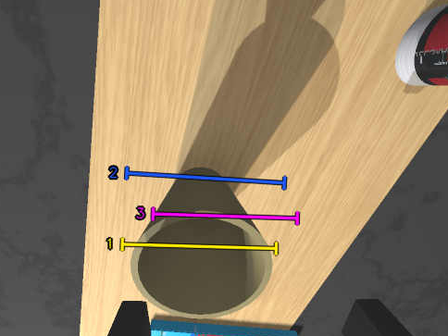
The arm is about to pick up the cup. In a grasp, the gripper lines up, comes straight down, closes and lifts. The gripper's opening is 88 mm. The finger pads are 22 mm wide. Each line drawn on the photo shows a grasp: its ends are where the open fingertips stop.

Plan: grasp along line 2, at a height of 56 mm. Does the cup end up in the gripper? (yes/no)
no
